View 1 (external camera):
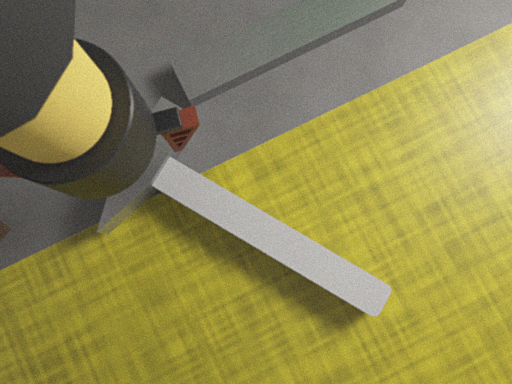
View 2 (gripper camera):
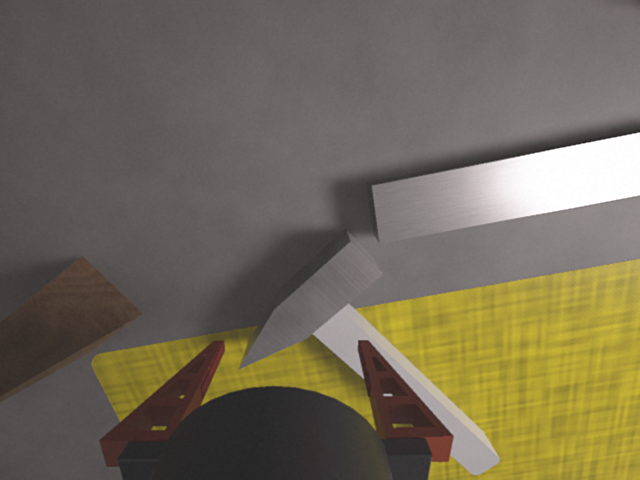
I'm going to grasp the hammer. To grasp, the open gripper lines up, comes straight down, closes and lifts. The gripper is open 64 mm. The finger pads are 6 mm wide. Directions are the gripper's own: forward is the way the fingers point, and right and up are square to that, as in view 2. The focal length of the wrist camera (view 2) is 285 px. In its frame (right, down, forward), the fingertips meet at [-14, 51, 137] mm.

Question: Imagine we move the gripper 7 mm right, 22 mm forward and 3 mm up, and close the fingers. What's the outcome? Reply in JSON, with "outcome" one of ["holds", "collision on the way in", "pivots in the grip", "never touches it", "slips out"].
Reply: {"outcome": "never touches it"}
